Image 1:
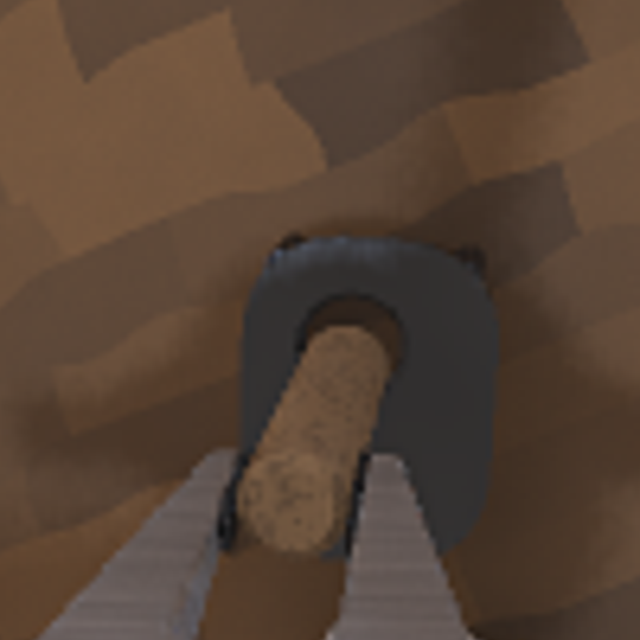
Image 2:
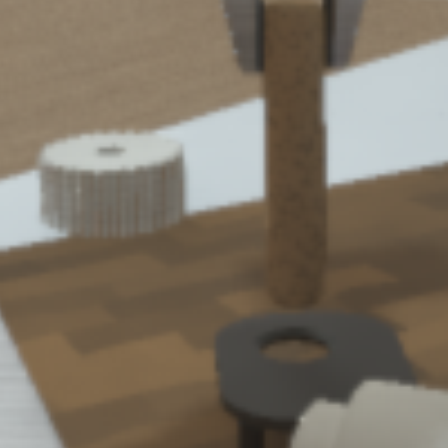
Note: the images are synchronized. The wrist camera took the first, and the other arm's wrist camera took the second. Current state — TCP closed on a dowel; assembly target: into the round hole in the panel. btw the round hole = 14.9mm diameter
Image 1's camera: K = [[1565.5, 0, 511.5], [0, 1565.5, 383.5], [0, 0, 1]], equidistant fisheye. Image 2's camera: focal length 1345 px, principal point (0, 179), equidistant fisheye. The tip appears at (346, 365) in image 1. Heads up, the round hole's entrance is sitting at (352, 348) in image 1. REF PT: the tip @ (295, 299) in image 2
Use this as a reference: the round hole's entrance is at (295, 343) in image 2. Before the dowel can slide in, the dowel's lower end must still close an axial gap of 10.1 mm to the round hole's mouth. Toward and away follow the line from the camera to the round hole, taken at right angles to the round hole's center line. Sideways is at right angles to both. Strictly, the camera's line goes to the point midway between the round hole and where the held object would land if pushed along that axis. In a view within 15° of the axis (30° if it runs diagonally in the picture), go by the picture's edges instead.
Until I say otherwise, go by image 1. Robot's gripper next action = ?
It's lined up and straight, so push it straight in.
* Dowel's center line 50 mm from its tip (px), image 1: (304, 474)
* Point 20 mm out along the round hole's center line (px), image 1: (339, 382)
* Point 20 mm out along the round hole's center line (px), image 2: (295, 254)
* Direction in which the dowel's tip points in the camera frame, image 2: [0.07, 0.96, 0.28]
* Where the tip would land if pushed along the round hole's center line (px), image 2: (295, 343)
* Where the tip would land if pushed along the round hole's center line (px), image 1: (352, 348)
